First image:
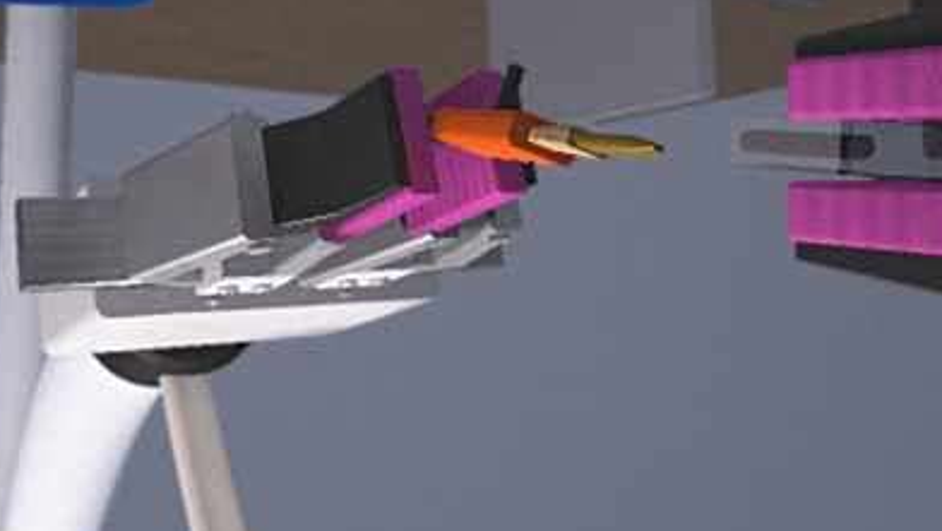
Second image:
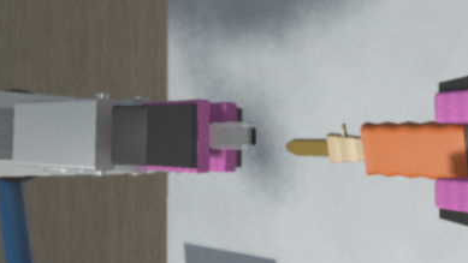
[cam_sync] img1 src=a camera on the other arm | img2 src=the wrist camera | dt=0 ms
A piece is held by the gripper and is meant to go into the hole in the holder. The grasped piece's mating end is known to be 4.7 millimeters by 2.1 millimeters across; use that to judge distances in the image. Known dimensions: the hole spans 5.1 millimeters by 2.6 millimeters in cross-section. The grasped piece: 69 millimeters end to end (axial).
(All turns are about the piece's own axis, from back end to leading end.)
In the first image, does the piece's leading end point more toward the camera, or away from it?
toward
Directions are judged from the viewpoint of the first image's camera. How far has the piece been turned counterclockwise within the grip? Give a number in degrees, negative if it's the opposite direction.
-17
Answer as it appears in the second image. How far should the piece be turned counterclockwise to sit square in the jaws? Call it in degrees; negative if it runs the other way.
-17
